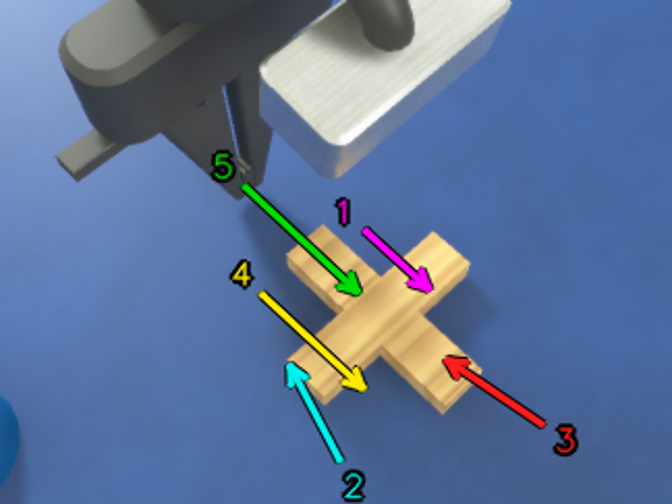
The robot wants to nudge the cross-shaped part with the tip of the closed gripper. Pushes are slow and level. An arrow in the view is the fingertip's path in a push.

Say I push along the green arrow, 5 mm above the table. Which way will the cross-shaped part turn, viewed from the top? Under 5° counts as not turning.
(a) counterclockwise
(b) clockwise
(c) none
c
